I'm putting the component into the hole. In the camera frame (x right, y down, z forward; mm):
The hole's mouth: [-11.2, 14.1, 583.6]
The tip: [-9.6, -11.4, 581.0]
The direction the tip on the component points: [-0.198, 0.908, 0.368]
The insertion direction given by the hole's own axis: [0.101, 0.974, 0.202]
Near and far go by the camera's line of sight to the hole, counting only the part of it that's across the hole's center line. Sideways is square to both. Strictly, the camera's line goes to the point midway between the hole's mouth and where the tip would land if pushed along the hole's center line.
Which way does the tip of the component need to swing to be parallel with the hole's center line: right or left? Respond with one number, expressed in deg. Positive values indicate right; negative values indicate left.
17
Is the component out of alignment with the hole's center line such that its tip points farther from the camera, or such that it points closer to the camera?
Farther
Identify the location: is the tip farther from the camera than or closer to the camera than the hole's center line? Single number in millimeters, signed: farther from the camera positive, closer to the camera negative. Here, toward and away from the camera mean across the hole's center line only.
2.5
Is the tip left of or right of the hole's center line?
Right
